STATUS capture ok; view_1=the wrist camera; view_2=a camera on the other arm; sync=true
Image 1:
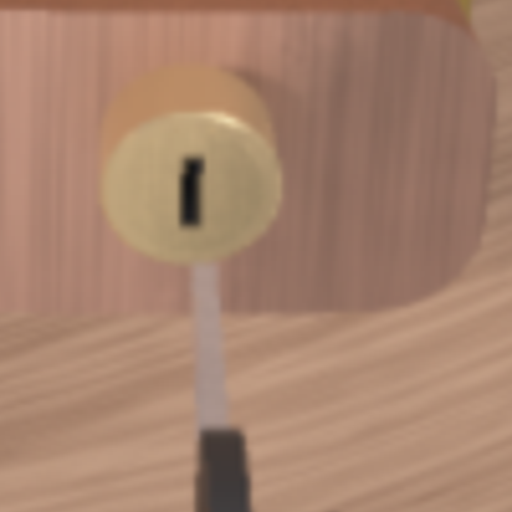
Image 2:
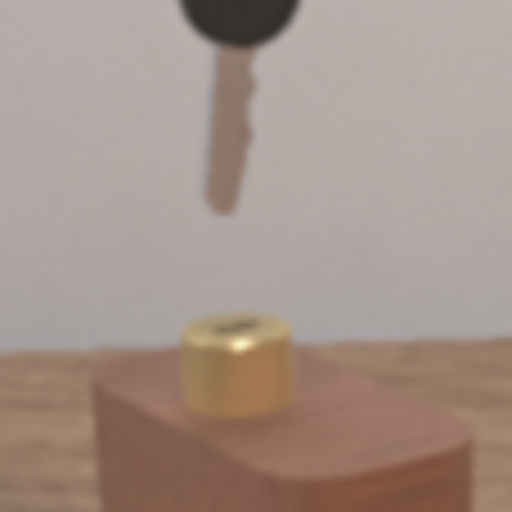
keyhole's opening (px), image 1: [191, 191]
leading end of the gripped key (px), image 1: [201, 275]
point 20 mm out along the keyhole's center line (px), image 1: [201, 298]
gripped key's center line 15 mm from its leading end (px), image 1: [209, 389]
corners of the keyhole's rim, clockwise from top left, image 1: [181, 155], [204, 155], [201, 227], [178, 227]
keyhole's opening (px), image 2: [235, 328]
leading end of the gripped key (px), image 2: [223, 214]
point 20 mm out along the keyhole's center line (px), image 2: [229, 199]
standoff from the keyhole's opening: 17.9 mm
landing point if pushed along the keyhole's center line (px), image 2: [229, 329]
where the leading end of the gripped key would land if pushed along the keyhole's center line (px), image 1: [192, 181]
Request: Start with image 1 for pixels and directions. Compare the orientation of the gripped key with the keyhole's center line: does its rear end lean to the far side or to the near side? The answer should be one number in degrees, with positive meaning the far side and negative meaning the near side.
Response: +8
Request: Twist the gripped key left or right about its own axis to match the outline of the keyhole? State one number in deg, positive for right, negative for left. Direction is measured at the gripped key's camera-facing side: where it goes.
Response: 0
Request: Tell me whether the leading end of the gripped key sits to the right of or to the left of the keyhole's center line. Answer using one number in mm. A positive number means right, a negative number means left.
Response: +0.2
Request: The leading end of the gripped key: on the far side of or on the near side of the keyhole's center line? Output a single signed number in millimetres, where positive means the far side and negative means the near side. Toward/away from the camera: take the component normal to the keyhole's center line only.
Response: -1.1
